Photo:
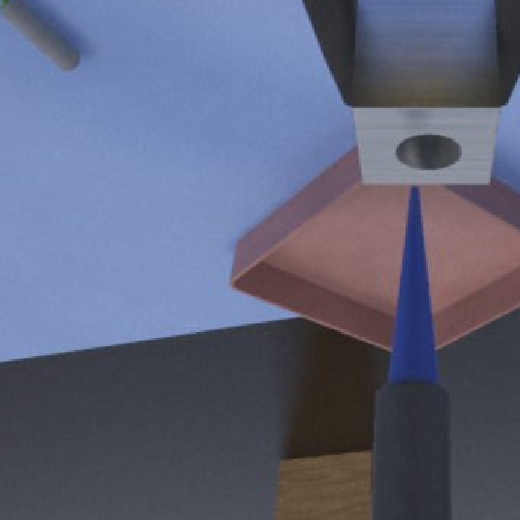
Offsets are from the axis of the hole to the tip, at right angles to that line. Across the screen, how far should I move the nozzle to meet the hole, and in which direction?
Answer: 2 mm to the right
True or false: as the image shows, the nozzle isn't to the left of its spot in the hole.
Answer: False
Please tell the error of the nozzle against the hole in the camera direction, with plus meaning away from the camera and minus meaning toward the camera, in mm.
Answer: +1 mm
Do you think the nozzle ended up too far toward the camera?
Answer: No
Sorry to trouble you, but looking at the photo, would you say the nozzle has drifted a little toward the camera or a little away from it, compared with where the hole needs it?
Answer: away
